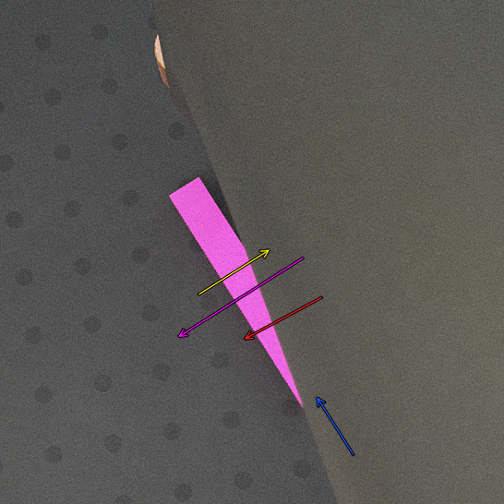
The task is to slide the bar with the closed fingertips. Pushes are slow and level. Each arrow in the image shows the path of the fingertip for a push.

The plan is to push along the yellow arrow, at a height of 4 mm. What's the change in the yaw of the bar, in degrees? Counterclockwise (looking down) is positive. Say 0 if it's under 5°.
-28
